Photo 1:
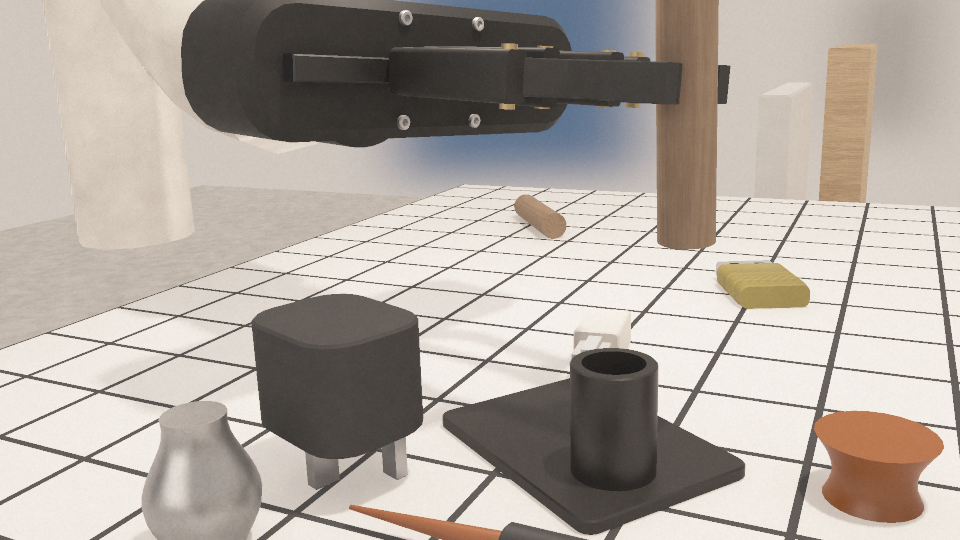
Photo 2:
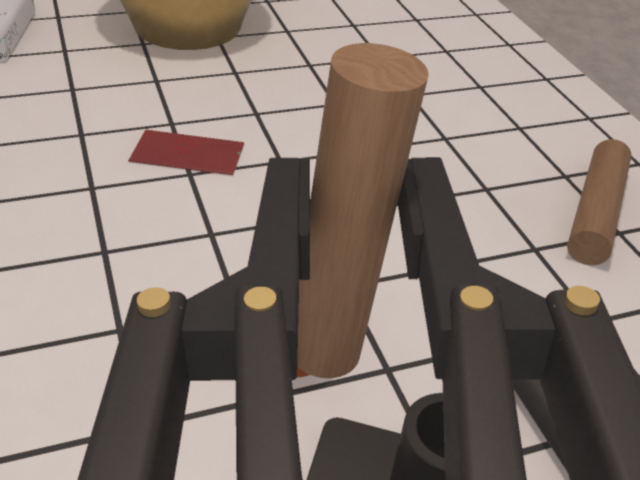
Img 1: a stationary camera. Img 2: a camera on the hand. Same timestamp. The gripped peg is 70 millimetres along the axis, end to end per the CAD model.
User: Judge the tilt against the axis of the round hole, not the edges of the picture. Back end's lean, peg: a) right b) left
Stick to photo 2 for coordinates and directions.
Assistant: a

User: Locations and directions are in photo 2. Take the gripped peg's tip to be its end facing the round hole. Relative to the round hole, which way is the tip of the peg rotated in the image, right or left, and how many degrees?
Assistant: Left, 3 degrees

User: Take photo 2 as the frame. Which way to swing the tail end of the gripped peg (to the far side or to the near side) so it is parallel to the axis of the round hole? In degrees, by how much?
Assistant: near side, 1 degree

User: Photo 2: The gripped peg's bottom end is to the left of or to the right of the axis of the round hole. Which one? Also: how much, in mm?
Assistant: left, 32.7 mm

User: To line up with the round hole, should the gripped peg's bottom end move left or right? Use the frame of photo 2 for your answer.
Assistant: right
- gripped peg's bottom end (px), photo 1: [686, 241]
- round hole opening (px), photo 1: [613, 362]
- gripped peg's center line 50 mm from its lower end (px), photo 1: [686, 62]
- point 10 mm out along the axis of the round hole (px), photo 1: [614, 327]
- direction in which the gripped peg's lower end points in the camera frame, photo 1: [0.07, 0.96, 0.28]
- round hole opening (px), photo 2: [450, 429]
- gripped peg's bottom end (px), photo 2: [324, 349]
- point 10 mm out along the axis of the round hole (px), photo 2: [458, 404]
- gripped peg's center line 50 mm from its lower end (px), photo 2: [360, 167]
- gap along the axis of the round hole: 27.0 mm
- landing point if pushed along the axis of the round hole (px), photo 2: [316, 421]
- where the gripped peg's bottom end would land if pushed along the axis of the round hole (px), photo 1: [683, 331]

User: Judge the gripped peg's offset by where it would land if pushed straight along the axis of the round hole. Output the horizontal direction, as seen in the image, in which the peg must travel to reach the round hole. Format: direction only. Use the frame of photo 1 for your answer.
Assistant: left
